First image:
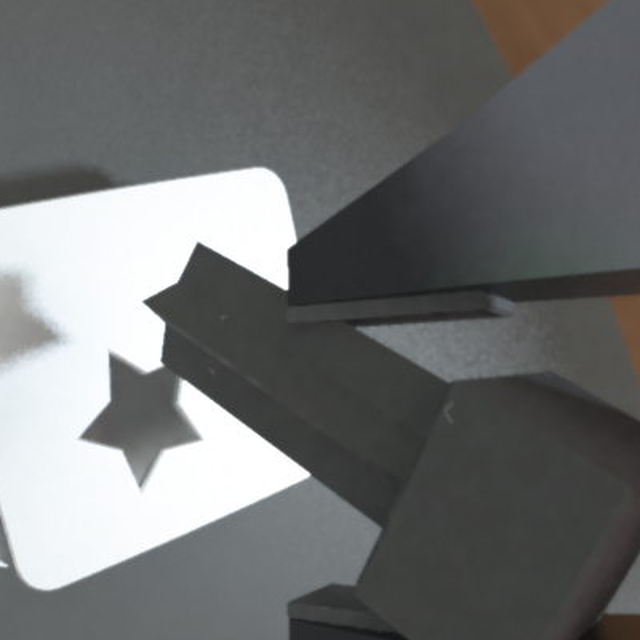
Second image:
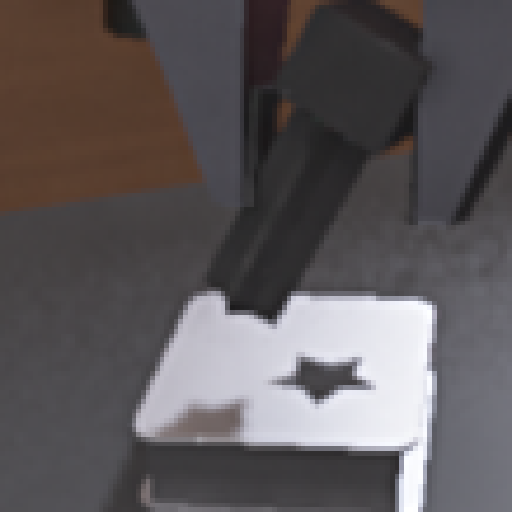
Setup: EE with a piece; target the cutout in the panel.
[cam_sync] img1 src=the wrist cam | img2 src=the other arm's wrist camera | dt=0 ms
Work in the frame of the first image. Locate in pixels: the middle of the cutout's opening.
[145, 415]

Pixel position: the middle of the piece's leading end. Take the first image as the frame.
[193, 303]

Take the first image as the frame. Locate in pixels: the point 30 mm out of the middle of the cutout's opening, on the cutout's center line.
[259, 427]

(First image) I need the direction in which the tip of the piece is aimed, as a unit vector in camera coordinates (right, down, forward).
[-0.59, -0.43, 0.68]

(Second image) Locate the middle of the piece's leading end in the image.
[244, 300]

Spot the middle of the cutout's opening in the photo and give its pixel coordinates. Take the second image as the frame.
[323, 377]

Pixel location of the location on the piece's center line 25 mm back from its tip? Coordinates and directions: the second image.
[293, 208]

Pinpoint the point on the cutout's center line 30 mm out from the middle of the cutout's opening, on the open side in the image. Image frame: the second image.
[321, 255]

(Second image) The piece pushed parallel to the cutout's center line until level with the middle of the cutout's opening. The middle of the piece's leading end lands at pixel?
[247, 369]

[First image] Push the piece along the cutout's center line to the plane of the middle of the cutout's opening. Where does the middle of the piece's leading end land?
[134, 309]

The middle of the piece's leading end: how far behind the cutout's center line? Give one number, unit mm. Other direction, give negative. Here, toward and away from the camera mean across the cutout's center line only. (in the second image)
5

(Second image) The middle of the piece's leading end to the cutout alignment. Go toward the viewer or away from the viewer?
toward

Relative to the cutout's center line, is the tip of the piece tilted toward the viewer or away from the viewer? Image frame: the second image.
away

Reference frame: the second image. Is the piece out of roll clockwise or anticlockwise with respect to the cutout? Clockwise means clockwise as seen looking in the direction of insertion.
clockwise

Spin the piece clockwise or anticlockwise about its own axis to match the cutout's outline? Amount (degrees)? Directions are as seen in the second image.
15° anticlockwise

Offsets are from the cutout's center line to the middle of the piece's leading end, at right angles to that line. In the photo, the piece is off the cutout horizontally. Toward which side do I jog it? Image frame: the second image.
The right side

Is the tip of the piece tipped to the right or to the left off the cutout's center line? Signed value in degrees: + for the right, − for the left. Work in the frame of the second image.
-27

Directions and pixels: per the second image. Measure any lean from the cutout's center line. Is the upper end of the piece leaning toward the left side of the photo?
No

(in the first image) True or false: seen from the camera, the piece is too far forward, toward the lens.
True

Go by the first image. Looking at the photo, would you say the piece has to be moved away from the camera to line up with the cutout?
Yes

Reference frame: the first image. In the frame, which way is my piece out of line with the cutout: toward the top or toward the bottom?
top
